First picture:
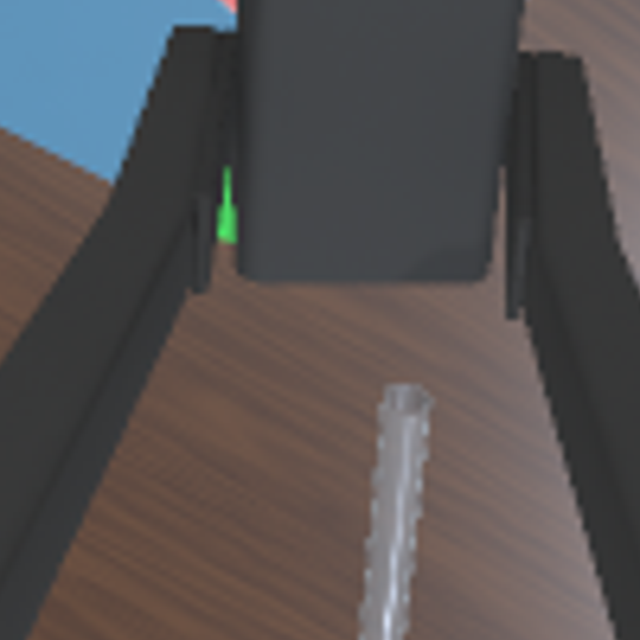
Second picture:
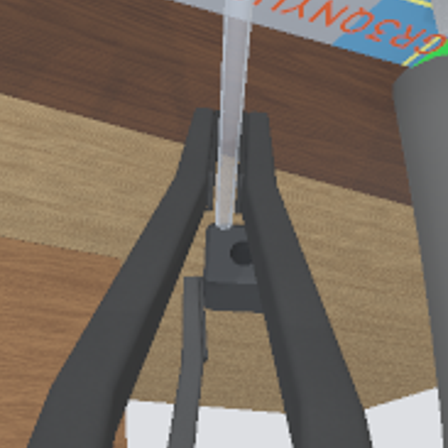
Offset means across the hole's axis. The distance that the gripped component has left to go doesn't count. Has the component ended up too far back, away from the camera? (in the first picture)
Yes
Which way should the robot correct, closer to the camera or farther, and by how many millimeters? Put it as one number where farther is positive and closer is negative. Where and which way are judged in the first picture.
-2 mm
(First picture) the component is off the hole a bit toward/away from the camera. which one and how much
away, 2 mm
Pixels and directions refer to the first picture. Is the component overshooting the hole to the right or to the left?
right
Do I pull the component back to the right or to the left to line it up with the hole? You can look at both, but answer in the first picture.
left
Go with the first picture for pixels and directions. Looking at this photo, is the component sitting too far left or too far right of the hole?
It's sitting too far right.
